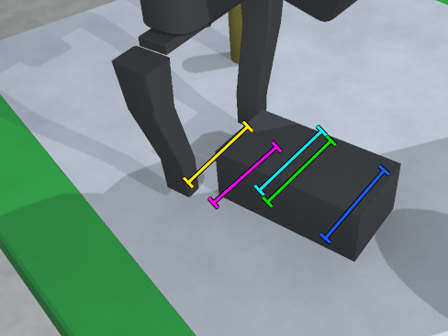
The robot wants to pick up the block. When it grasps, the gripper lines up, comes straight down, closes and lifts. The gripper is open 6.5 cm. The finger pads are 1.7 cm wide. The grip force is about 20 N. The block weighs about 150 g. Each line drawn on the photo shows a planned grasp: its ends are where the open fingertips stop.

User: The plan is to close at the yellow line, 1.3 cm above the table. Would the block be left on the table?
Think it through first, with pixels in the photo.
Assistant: Open fingertips: (188, 182) and (247, 126)
Way in: clear.
Between the pads: nothing. They close 0.5 cm to the side of it.
Answer: Yes
